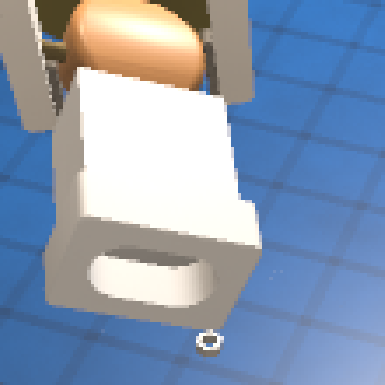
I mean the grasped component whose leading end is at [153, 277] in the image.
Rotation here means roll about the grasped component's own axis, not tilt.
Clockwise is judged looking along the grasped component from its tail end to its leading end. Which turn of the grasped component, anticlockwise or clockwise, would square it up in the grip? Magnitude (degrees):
clockwise, 25.8°
